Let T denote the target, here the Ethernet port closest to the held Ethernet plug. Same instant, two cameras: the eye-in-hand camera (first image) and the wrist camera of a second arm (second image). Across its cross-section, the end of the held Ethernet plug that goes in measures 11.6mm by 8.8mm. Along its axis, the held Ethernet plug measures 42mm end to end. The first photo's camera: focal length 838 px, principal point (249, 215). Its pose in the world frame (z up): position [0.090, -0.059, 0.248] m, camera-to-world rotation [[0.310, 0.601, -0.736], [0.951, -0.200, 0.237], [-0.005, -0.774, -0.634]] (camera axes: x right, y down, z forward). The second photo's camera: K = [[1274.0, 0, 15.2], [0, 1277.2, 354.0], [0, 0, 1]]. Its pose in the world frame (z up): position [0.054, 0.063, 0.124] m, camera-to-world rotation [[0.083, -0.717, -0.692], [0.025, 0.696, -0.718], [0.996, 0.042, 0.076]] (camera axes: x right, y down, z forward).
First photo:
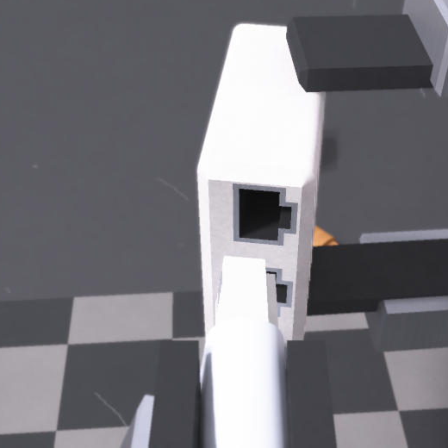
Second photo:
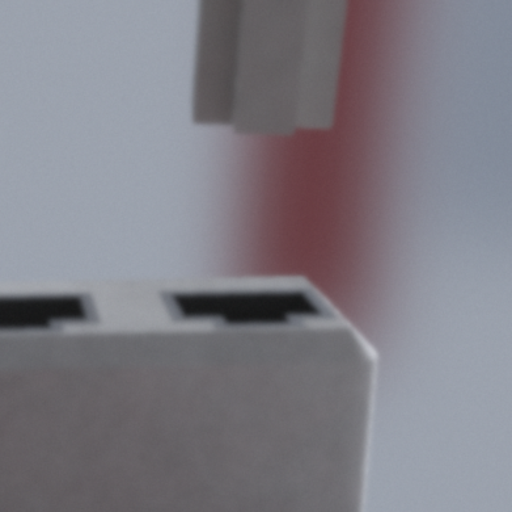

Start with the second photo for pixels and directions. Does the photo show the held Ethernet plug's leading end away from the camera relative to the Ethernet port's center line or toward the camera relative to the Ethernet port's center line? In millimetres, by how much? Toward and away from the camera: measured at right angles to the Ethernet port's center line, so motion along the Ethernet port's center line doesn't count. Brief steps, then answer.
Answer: The second photo: leading end at (259, 115), Ethernet port at (245, 304)
The first photo: leading end at (239, 280), Ethernet port at (258, 215)
Let g be the gap along the axis, d the offset away from the second photo's camera, and s the offset to the right in the second photo
s ≈ 0.4 mm
In the second photo it looks 16.3 mm out along the axis: 0.96 g + 0.29 d = 16.3
In the first photo it looks -1.3 mm across the axis (right is positive): -0.99 d + 0.12 s = -1.3
Solving: g = 16.6 mm, d = 1.4 mm
Final answer: 1.4 mm away
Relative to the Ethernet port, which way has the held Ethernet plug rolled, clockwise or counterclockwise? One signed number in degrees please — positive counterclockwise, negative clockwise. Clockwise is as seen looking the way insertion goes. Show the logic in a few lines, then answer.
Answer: Across its leading end, its midline runs from (191, 113) to (327, 117)
Matched to the Ethernet port, that would run from (192, 116) to (325, 115)
So it's rolled about 8° clockwise
Final answer: -8
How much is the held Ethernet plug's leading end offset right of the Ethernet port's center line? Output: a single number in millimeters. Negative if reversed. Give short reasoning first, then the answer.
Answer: Leading end at (259, 115), Ethernet port at (245, 304)
Gap along the axis ≈ 16.6 mm
Pushed straight in, it lands at (249, 300)
Its miss has a component of 4.3 px right
Scale that way ≈ 11.25 px/mm
Offset = 4.3 / 11.25 = 0.4 mm
Final answer: 0.4
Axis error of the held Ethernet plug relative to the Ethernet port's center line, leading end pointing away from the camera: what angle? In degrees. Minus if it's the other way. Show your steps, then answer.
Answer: If it were straight, the held Ethernet plug would be seen about 82° from end-on
It's seen about 73° from end-on
Its tail end leans 82 - 73 = 9° toward the camera, so its leading end points away from the camera
Final answer: 9
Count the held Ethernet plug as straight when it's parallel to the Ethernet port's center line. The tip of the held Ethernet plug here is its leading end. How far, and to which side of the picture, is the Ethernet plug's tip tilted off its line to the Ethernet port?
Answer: 2° to the left
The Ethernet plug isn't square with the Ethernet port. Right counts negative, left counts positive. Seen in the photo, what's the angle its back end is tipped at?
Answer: -2°
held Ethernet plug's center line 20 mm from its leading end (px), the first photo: (241, 381)
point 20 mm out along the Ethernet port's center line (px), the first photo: (244, 299)
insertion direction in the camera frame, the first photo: [0.12, -0.68, 0.72]
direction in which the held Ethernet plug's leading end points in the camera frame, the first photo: [-0.02, -0.69, 0.73]
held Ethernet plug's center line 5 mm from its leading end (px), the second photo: (264, 58)
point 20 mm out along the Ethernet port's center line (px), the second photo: (256, 77)
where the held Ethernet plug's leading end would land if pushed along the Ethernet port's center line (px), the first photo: (251, 211)
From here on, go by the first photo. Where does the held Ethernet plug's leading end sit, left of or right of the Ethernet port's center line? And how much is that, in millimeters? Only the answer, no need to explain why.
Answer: 1.3 mm left
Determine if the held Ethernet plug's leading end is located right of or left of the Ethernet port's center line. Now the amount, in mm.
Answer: 1.3 mm left
